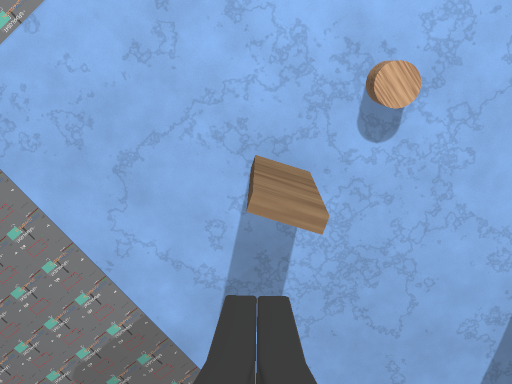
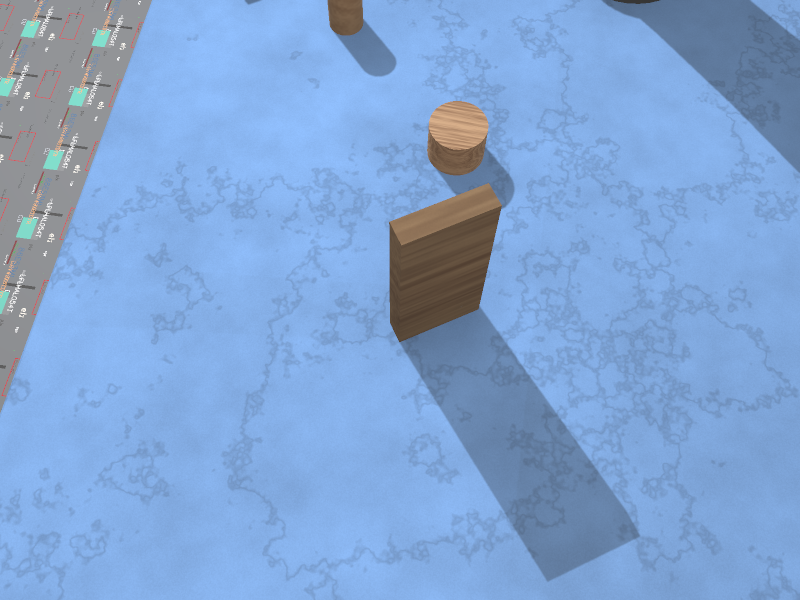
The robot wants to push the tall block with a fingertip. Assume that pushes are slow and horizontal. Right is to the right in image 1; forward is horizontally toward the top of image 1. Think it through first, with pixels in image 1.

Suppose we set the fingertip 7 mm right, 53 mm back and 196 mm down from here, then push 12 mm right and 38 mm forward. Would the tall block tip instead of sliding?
Center of mass: (283, 188)
Path: (268, 237) to (285, 188)
The push is 68 mm up, and the edge of the base is 7 mm past the center of mass.
Tipping takes table friction over about 0.1, and most tables have more.
Answer: Yes
